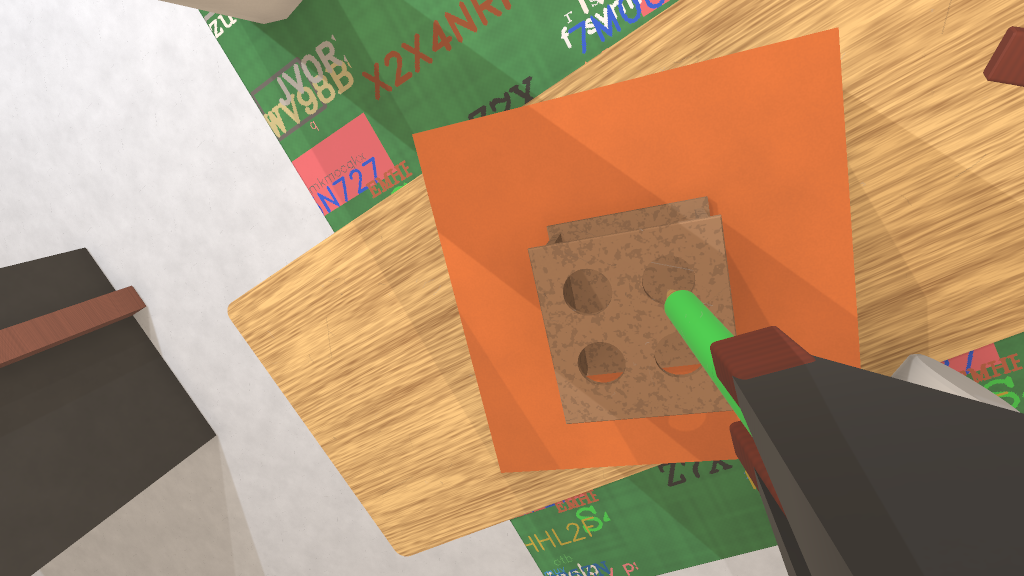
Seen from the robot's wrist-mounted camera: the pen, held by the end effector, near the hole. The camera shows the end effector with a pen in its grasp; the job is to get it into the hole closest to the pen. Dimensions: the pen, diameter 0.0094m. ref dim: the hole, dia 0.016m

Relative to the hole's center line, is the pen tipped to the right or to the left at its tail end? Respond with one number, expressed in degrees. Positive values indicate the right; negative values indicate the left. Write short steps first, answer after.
Leading end at (668, 290)
30 mm back along its center line: (696, 324)
If it were straight, that would be at (673, 326)
The difference has a component of 23.2 px to the right
At about 4.15 px/mm, that's 23.2 / 4.15 = 5.6 mm
Its tail end leans asin(5.6 / 30) = 11° that way, so its leading end points to the left
=> +11
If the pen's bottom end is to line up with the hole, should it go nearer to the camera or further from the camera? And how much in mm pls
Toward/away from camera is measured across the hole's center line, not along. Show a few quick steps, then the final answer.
Leading end at (668, 290), hole at (668, 280)
Gap along the axis ≈ 5.1 mm
Pushed straight in, it lands at (667, 285)
Its miss has a component of 4.6 px further from the camera
Scale that way ≈ 3.07 px/mm
Offset = 4.6 / 3.07 = 1.5 mm
=> Nearer, 1.5 mm
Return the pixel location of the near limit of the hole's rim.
(664, 255)
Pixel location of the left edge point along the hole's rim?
(642, 284)
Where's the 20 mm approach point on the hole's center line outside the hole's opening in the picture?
(671, 301)
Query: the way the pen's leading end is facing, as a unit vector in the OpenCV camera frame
[0.04, -0.29, 0.96]
